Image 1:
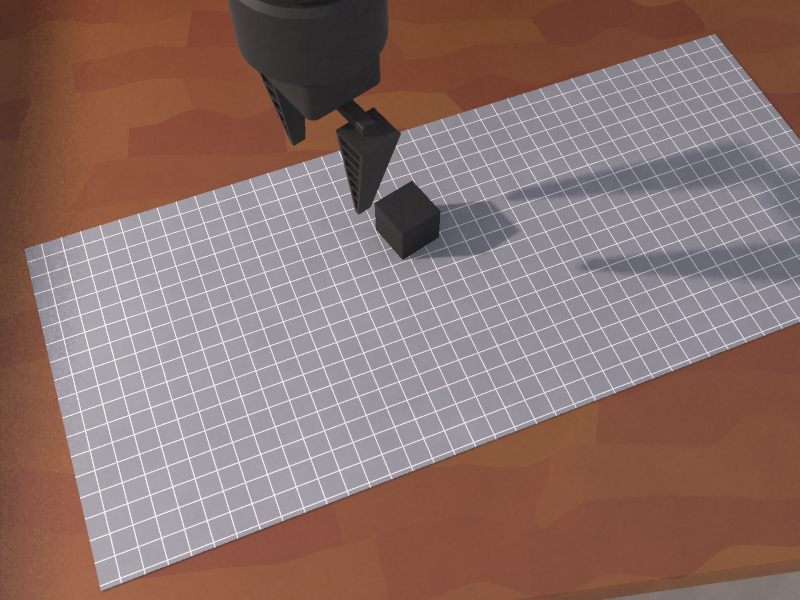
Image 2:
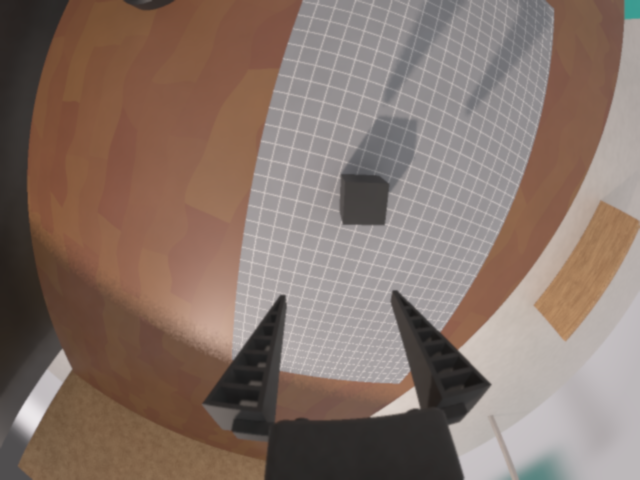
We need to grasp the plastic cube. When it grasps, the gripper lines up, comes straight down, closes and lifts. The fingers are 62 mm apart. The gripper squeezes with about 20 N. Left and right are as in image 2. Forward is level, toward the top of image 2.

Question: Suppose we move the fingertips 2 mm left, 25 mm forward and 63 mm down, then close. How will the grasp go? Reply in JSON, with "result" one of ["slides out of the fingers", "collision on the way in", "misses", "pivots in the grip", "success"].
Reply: {"result": "collision on the way in"}

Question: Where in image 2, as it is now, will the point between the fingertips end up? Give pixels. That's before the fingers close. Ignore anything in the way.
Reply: (331, 219)

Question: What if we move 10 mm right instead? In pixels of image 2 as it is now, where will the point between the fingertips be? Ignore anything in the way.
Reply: (356, 298)

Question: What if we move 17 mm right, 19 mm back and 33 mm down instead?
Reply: (357, 290)

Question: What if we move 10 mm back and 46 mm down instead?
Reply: (333, 271)

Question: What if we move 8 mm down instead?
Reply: (338, 290)

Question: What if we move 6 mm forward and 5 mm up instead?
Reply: (340, 296)

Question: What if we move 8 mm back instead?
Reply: (338, 309)

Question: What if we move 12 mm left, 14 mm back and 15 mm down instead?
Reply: (318, 301)

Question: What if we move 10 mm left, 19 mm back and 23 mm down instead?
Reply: (320, 299)
